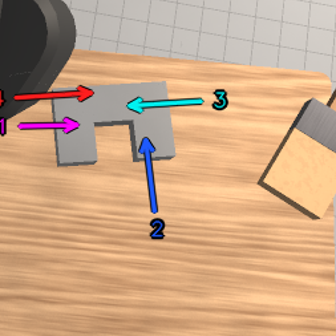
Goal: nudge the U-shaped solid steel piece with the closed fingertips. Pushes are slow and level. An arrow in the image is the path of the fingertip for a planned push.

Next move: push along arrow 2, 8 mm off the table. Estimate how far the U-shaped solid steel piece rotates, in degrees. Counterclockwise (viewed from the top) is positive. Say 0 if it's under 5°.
20

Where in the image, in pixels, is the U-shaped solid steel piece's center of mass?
(111, 120)

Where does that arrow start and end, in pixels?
From (154, 211) to (145, 140)
